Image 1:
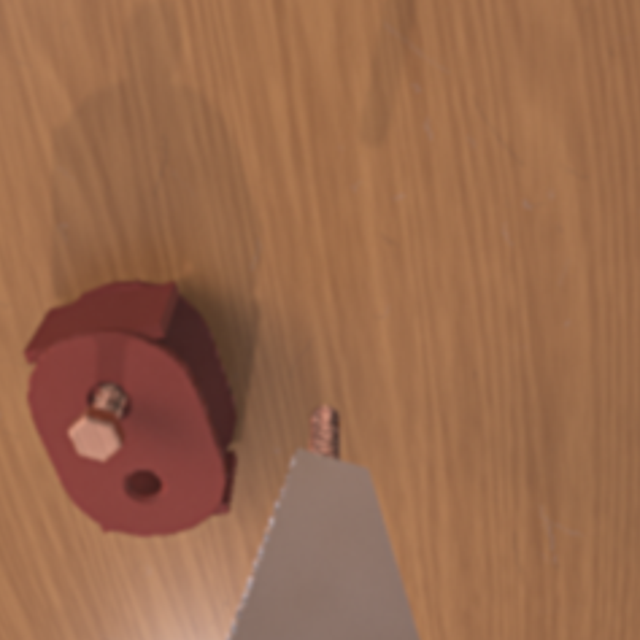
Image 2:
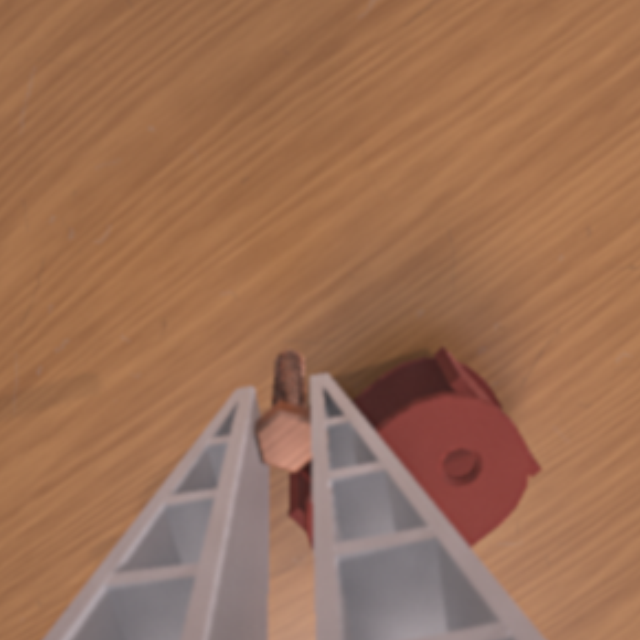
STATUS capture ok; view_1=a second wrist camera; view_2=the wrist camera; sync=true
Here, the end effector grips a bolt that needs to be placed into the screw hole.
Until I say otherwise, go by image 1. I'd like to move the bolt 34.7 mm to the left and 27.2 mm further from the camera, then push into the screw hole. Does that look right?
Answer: Yes. It's already straight, so go ahead.
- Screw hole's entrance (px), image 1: (144, 486)
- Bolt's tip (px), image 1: (325, 417)
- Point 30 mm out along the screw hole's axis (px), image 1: (118, 577)
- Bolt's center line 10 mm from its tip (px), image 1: (324, 445)
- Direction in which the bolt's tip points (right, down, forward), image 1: [0.03, -0.32, 0.95]
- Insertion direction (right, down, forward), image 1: [0.03, -0.32, 0.95]
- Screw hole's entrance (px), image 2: (460, 466)
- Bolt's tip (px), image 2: (289, 363)
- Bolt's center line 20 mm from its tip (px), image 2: (288, 400)
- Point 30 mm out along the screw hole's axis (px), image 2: (491, 538)
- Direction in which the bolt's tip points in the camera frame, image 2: [0.01, -0.25, 0.97]
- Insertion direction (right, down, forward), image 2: [0.01, -0.25, 0.97]
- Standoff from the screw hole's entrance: 2.8 mm
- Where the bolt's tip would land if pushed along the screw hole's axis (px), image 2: (289, 358)
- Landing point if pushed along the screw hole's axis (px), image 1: (325, 410)
